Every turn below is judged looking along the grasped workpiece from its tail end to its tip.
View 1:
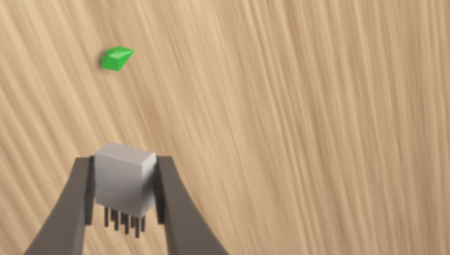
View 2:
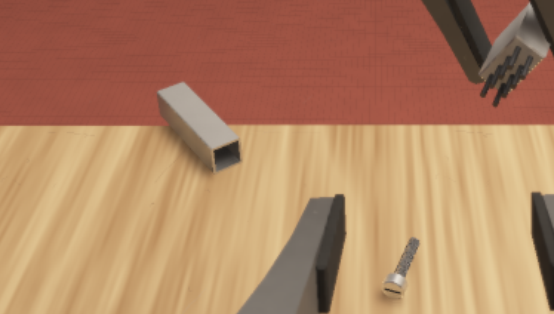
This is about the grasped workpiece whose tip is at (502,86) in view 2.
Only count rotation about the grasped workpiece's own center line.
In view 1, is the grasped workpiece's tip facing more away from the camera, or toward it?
away
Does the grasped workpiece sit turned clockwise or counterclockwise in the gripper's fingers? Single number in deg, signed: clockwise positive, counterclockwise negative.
30
